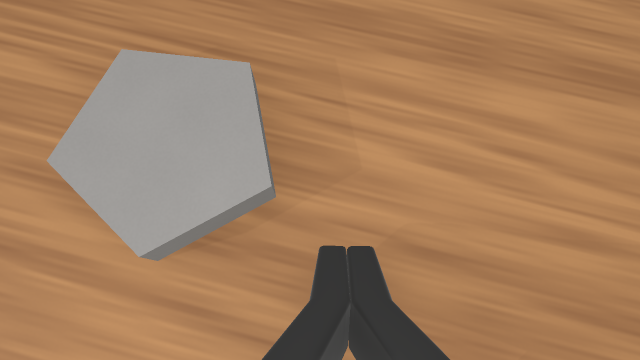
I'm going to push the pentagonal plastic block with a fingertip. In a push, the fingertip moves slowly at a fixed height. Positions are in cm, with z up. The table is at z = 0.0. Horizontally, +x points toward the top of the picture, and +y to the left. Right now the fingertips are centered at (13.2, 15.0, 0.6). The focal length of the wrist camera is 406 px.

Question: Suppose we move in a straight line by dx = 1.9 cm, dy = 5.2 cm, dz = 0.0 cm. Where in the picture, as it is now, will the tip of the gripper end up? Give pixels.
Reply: (149, 199)

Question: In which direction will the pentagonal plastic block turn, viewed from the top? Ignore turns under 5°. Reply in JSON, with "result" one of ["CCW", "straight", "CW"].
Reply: {"result": "CW"}
